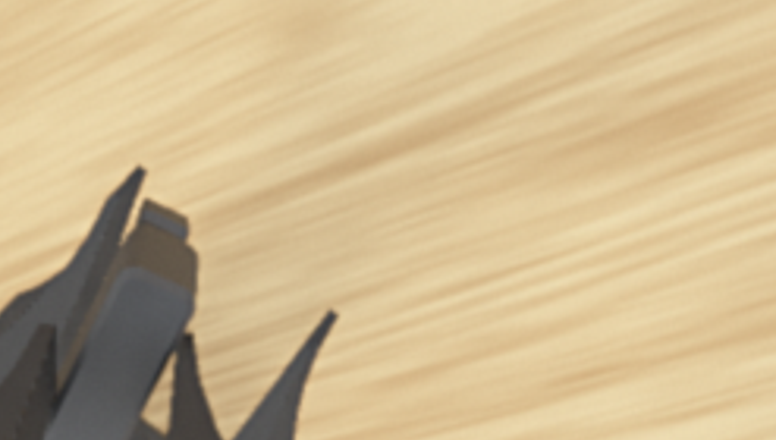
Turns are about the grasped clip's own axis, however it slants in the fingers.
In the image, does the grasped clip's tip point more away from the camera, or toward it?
Away
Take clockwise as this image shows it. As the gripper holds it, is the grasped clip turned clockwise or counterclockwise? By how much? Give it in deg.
24° clockwise
